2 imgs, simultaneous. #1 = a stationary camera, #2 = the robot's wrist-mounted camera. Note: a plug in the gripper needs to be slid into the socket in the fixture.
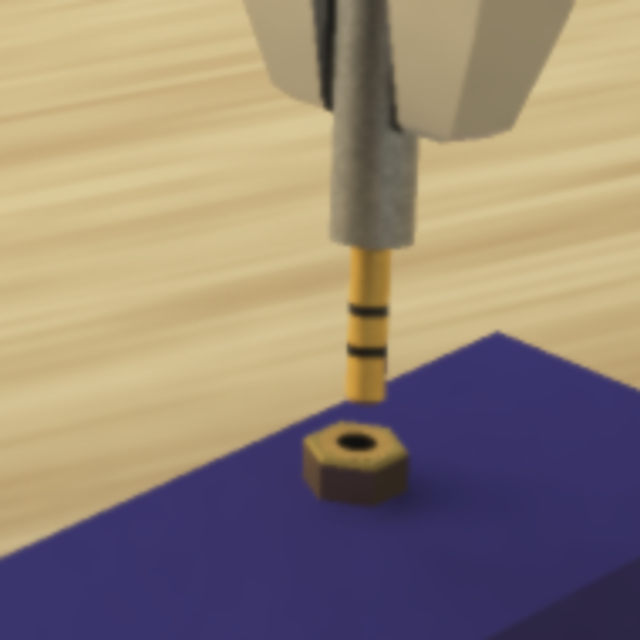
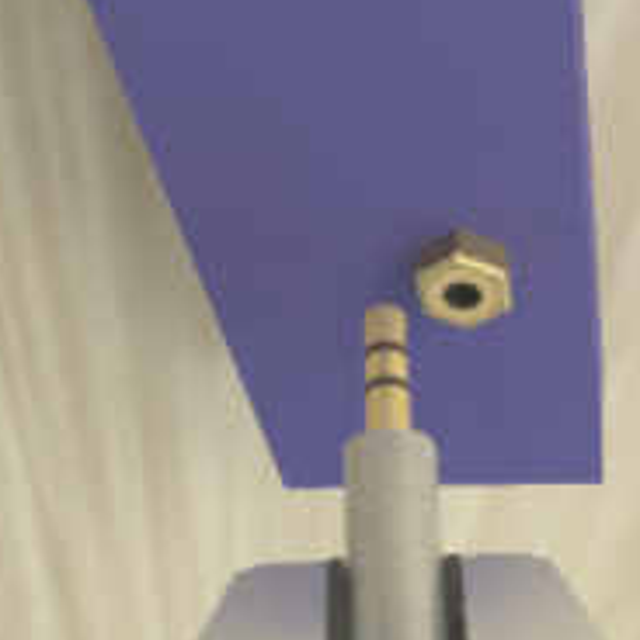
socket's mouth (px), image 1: (356, 442)
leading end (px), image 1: (365, 402)
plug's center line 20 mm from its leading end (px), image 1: (374, 167)
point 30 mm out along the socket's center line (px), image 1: (370, 118)
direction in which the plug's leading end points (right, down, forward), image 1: [-0.07, 0.88, 0.46]
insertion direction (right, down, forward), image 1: [-0.09, 0.78, 0.61]
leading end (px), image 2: (384, 313)
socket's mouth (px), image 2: (462, 295)
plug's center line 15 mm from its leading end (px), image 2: (390, 462)
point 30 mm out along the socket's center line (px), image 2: (434, 567)
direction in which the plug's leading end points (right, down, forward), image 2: [-0.05, -0.84, 0.54]
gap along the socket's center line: 7.8 mm
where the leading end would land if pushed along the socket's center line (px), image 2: (393, 252)
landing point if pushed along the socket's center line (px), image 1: (361, 483)
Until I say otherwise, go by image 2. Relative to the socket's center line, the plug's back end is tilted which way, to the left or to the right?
right
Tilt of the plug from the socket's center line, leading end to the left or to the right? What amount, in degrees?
9° left
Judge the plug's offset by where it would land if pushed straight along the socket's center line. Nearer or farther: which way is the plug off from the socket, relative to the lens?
Nearer
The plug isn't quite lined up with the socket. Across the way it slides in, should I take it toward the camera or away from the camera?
away
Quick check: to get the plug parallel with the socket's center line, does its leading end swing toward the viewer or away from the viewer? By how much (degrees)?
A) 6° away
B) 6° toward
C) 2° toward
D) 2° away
A
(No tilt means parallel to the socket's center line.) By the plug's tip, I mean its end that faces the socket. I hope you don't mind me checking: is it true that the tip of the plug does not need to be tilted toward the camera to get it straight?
Yes
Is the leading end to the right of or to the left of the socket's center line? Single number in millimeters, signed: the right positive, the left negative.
-6.7
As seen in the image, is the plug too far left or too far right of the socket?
Too far left
